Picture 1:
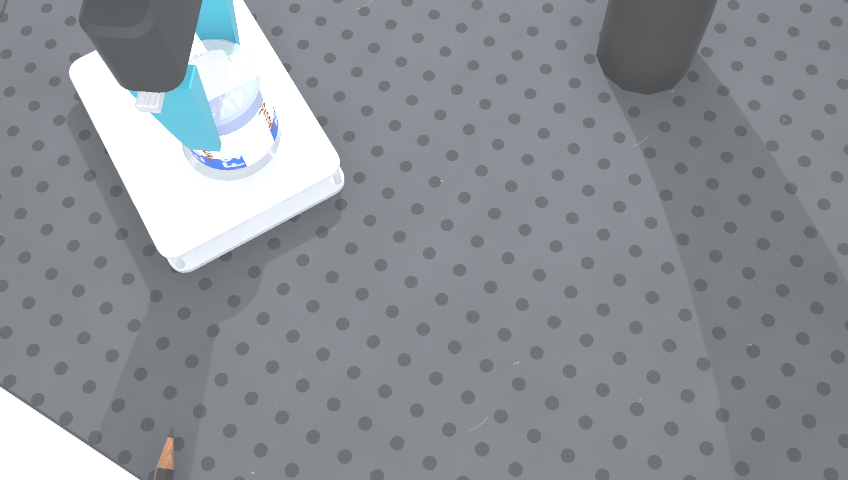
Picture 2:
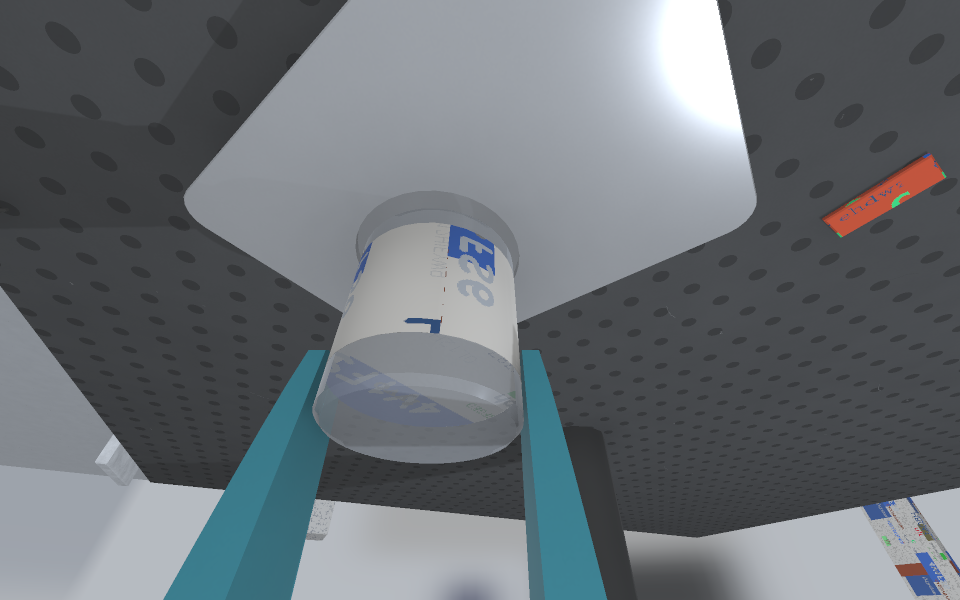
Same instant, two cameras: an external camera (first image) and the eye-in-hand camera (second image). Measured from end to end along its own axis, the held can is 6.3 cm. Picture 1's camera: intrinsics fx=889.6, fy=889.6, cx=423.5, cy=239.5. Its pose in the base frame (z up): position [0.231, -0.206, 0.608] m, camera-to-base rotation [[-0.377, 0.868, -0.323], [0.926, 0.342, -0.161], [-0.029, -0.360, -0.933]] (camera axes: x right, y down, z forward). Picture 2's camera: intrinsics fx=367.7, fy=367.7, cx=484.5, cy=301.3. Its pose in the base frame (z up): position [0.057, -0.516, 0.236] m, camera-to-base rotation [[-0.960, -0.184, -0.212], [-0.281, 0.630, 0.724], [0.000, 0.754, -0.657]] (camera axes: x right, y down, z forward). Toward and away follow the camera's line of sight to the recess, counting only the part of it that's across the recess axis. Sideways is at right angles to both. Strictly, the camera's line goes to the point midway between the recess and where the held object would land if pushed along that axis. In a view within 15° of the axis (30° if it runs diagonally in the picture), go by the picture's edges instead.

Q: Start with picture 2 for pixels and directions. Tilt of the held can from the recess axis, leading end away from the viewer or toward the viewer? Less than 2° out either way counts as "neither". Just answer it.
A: neither

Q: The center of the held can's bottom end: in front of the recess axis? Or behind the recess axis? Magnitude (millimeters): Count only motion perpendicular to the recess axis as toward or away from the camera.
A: Behind, 2.5 mm

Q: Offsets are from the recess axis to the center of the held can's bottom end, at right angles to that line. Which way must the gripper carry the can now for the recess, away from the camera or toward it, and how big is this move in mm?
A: Toward the camera, 2.5 mm.

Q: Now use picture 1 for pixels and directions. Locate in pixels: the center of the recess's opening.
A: x=231, y=135

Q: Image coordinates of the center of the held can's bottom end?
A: x=235, y=135

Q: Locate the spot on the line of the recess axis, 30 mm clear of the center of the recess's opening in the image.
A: x=219, y=111

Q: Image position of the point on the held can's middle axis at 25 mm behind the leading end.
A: x=225, y=115

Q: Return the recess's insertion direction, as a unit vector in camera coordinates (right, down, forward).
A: [0.03, 0.36, 0.93]

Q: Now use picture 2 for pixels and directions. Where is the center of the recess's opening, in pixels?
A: x=438, y=261

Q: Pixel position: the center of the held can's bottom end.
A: x=439, y=266

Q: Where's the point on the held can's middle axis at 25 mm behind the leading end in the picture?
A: x=433, y=318

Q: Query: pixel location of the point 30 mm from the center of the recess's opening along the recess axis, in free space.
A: x=430, y=326

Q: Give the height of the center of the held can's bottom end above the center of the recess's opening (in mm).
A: 0.2 mm

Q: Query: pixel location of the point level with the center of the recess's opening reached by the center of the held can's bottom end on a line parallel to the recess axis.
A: x=439, y=266

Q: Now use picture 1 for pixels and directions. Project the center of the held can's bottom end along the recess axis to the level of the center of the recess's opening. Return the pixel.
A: x=235, y=135

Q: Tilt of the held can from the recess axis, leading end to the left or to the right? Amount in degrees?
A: 0°
